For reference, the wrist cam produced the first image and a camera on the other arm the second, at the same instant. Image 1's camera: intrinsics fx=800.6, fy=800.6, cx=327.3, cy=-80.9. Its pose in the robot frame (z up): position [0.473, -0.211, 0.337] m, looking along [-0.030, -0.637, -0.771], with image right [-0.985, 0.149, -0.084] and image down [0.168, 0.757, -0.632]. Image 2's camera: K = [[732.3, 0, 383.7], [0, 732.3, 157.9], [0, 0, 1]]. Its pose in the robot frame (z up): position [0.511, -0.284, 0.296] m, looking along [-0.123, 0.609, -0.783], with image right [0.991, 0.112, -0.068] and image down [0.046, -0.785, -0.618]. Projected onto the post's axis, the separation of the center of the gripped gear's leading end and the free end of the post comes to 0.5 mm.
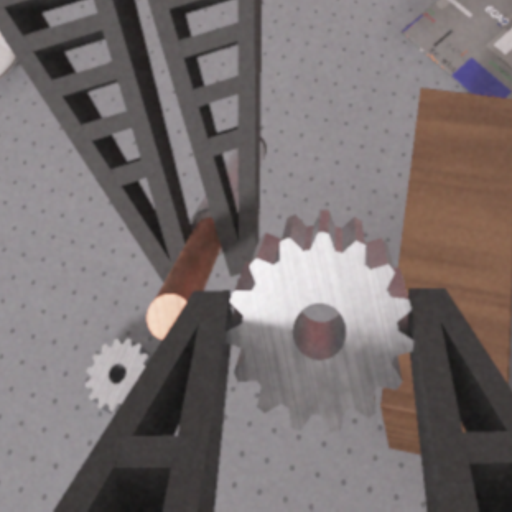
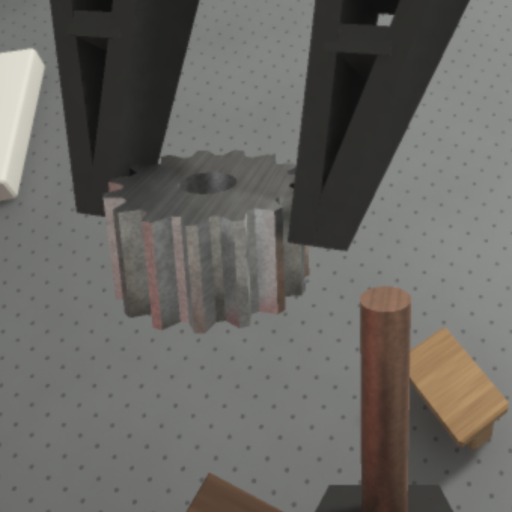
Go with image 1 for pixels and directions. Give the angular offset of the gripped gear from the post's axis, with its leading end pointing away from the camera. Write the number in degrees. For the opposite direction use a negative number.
+1
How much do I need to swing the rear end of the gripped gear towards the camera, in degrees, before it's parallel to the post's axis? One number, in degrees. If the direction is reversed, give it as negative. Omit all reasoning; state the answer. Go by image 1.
-1
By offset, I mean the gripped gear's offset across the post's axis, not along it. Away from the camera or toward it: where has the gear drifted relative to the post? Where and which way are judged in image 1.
Toward it
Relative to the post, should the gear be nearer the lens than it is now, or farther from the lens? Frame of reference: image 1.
Farther
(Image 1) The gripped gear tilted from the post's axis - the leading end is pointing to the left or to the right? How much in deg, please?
right, 2°
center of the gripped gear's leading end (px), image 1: [321, 296]
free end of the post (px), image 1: [169, 317]
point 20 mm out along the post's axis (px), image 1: [137, 383]
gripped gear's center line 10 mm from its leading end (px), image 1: [320, 322]
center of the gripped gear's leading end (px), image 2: [214, 279]
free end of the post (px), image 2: [385, 298]
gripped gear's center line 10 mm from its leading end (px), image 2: [209, 206]
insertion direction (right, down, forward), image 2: [0.00, 0.95, 0.32]
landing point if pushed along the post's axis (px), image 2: [215, 283]
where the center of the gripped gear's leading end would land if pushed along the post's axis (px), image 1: [321, 295]
